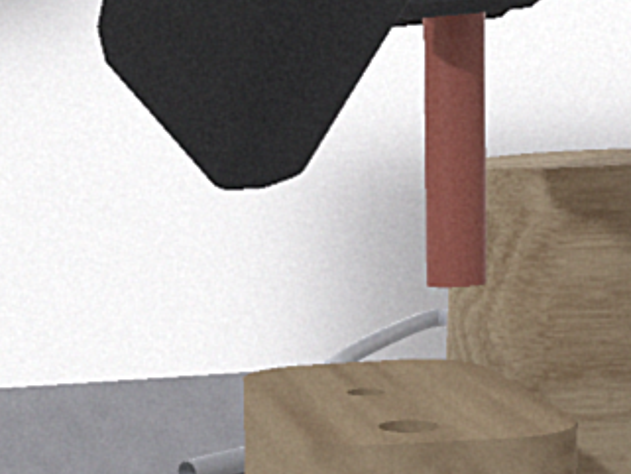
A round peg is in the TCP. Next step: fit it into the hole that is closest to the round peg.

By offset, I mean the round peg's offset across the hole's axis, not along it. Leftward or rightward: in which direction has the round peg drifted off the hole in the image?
Rightward
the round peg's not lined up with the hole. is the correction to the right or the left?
to the left
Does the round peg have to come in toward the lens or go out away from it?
in
